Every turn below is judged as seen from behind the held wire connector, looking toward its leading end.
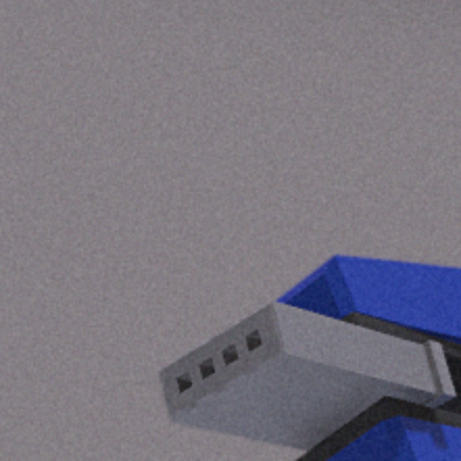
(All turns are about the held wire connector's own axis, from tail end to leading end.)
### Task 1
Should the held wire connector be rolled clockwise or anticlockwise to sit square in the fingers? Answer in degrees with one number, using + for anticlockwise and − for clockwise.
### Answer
-7

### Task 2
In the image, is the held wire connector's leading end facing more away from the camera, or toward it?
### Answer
Toward
